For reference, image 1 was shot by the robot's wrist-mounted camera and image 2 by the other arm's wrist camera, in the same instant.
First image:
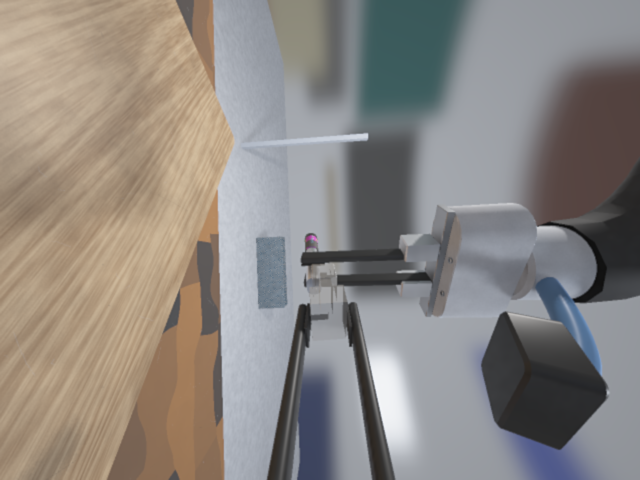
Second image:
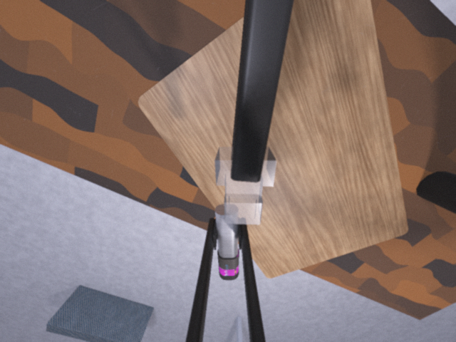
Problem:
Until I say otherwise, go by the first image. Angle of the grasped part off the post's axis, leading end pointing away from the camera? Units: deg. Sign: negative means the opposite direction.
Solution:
0

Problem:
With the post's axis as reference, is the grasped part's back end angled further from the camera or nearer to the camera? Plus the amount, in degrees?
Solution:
0°

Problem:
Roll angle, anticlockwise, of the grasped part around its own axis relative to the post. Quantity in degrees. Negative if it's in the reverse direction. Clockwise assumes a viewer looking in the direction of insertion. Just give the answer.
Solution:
-3

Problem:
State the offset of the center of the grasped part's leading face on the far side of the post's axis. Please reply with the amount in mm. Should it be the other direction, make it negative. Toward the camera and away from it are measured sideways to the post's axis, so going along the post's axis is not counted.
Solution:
-11.4

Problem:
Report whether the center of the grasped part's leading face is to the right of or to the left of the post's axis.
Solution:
right

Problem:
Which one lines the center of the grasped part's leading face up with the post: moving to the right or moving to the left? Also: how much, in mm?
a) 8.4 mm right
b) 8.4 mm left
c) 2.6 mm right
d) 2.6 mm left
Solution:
b

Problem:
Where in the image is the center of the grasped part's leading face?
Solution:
(323, 276)

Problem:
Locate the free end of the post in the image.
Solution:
(313, 286)

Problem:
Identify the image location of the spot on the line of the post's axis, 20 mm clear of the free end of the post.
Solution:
(314, 303)

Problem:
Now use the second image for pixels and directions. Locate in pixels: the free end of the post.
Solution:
(226, 209)

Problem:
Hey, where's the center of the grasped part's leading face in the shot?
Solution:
(242, 214)

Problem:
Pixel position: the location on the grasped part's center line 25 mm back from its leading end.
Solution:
(243, 185)

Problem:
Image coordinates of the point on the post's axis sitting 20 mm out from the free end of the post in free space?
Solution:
(225, 187)

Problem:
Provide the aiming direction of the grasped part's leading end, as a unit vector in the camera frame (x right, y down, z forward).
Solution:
[0.02, 0.89, 0.46]

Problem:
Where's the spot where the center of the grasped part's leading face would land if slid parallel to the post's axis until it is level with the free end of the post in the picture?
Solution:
(242, 217)

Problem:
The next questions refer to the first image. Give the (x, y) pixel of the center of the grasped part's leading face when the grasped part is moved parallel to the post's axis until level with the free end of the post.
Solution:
(322, 274)
